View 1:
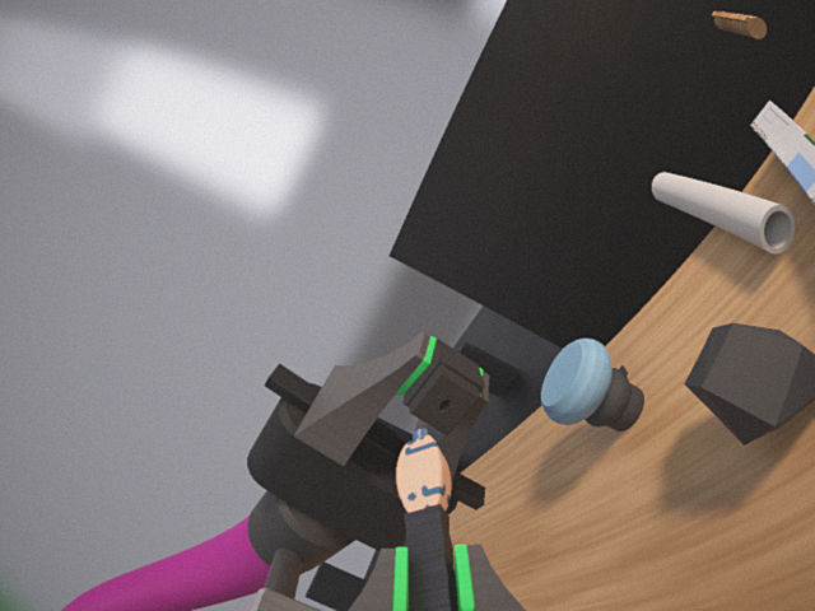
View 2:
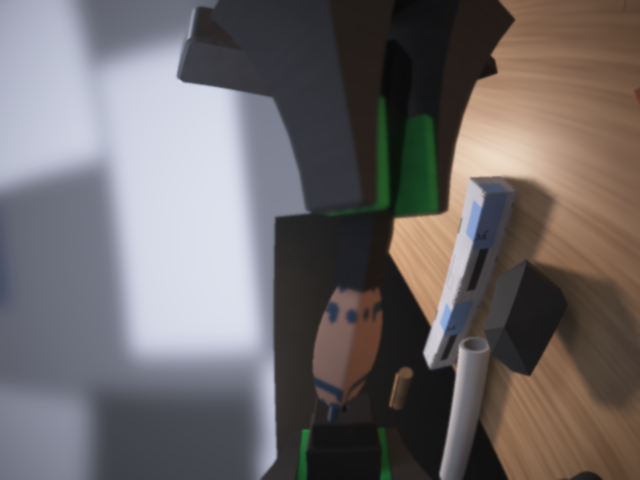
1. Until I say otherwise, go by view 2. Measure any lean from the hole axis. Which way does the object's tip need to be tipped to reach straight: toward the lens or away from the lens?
Toward the lens, by 8.1°.
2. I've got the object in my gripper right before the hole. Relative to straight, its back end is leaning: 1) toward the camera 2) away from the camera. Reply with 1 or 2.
1
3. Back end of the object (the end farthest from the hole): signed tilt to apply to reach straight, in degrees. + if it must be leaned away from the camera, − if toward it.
8.1°
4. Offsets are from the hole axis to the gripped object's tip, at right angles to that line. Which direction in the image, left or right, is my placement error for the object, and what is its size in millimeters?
Left, 2 mm
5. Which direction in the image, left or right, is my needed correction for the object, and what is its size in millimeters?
Right, 2 mm
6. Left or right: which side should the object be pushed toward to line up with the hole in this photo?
right
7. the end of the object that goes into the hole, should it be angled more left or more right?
right
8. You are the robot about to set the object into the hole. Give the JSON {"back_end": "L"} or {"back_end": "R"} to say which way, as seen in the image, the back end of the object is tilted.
{"back_end": "R"}
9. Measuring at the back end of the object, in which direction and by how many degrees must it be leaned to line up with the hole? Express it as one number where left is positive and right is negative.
+10.2°
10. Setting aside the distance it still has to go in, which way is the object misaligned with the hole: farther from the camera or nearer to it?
Nearer
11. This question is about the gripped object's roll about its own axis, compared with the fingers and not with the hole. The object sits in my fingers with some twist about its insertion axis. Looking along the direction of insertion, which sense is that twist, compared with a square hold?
Counterclockwise
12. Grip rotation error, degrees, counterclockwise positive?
+21.2°
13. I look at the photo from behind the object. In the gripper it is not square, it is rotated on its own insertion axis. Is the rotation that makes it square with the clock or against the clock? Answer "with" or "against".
with
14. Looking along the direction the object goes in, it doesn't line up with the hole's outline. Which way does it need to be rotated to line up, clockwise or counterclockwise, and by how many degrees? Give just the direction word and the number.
counterclockwise 31.1
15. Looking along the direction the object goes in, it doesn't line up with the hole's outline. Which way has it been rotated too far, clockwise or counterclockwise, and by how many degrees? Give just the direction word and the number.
clockwise 31.1
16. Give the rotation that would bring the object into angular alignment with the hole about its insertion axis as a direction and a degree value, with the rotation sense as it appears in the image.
anticlockwise 31.1 deg
